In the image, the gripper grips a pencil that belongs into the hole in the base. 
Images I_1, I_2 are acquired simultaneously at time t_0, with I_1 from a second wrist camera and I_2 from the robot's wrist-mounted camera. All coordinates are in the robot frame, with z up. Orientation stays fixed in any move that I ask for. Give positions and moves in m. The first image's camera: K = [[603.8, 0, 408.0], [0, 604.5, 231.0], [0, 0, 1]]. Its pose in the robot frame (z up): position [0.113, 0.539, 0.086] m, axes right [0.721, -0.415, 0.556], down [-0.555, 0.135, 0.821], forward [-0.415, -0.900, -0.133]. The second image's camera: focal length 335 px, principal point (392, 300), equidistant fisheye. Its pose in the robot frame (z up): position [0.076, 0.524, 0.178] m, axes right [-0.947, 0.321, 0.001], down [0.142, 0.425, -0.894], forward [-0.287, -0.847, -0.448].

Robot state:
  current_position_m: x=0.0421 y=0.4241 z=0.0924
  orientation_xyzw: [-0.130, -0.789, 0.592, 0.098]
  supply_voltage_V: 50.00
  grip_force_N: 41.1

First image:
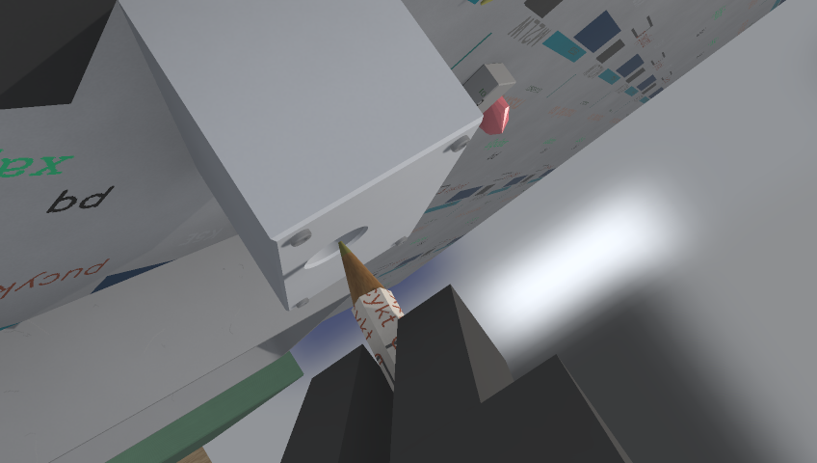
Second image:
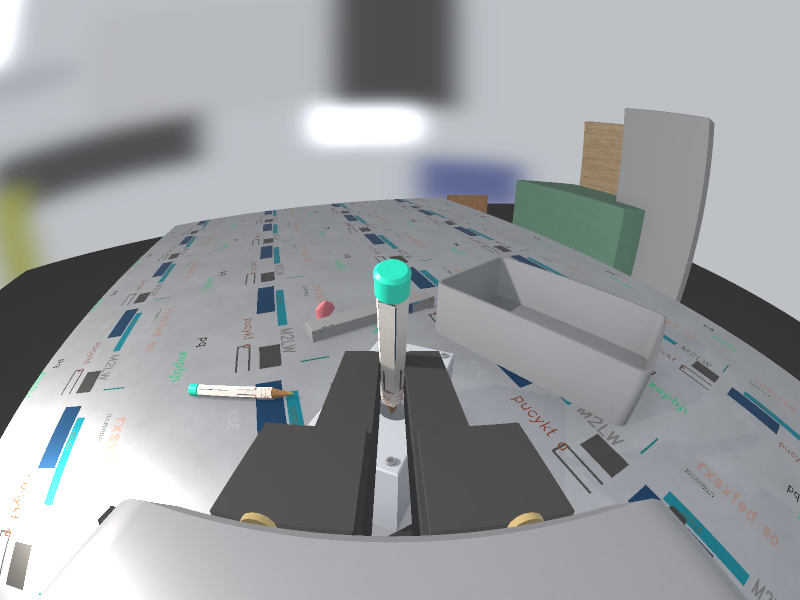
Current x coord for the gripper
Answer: 0.0421
